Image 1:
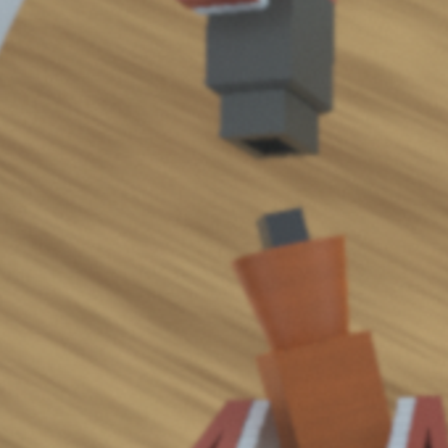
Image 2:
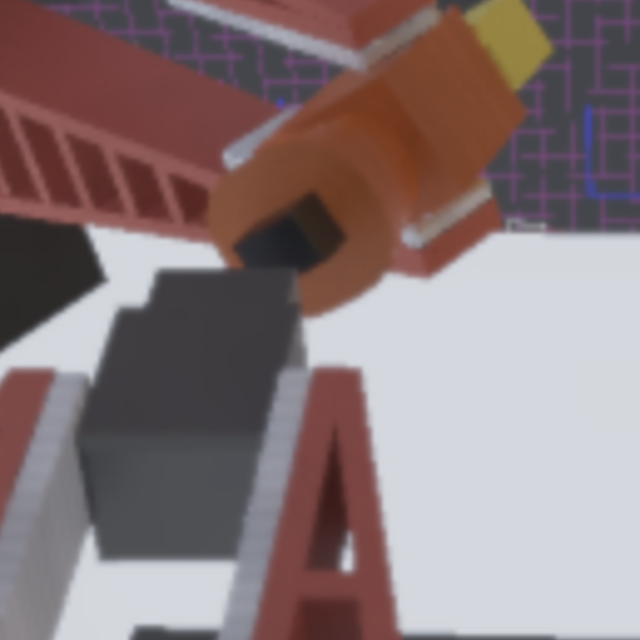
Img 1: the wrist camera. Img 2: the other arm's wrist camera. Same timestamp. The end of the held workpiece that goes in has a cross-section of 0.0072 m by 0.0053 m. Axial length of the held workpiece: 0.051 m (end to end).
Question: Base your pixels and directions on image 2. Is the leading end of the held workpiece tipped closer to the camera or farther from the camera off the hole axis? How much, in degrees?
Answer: closer, 5°

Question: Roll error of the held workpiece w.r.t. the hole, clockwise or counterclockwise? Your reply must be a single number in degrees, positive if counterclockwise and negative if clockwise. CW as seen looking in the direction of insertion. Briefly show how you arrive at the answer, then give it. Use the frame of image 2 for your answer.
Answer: Across its leading end, its midline runs from [259, 229] to [295, 280]
Matched to the hole, that would run from [275, 226] to [279, 283]
So it's rolled about 34° clockwise
Final answer: -34

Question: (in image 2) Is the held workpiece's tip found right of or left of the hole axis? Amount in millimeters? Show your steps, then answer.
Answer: Leading end at [277, 255], hole at [232, 315]
Gap along the axis ≈ 9.0 mm
Pushed straight in, it lands at [261, 317]
Its miss has a component of 28.5 px right
Scale that way ≈ 12.33 px/mm
Offset = 28.5 / 12.33 = 2.3 mm
Final answer: right, 2.3 mm

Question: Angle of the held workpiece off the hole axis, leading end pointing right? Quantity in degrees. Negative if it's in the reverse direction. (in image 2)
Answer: -16

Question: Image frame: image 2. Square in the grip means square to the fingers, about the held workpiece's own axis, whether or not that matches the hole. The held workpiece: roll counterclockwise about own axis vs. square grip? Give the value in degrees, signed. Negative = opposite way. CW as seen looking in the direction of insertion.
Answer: -25
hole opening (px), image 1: [270, 146]
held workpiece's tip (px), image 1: [278, 213]
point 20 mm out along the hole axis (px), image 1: [267, 288]
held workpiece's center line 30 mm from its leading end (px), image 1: [330, 421]
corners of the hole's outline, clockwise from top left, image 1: [239, 140], [277, 137], [300, 152], [263, 155]
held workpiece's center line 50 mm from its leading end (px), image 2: [465, 59]
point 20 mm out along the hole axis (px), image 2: [268, 182]
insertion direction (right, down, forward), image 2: [0.00, 0.55, -0.83]
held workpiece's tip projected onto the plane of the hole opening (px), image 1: [279, 150]

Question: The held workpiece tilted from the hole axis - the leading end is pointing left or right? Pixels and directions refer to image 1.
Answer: left
